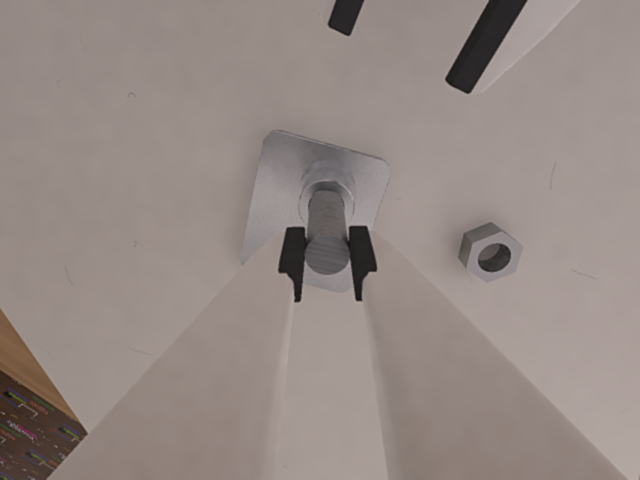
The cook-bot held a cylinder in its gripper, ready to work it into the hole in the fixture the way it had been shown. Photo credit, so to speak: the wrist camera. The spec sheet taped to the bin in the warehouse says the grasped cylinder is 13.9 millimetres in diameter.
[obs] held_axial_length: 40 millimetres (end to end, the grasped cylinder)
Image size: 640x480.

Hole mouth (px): (326, 207)
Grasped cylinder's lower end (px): (326, 206)
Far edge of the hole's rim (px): (325, 224)
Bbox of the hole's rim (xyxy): [308, 190, 344, 224]
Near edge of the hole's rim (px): (327, 189)
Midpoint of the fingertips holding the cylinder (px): (327, 236)
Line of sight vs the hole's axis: 18.5°
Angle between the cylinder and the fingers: 0.0°
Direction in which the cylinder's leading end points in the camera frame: [0.00, -0.46, 0.89]
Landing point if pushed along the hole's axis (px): (326, 203)
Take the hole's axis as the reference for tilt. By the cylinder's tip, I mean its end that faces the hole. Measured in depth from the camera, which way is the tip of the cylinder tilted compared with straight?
Toward the camera
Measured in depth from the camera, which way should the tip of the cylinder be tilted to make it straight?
Away from the camera
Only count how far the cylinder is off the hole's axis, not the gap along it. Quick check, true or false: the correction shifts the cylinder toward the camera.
False
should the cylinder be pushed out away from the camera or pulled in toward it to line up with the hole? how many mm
pushed out away from the camera, 1.7 mm
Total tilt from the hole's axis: 4.0°
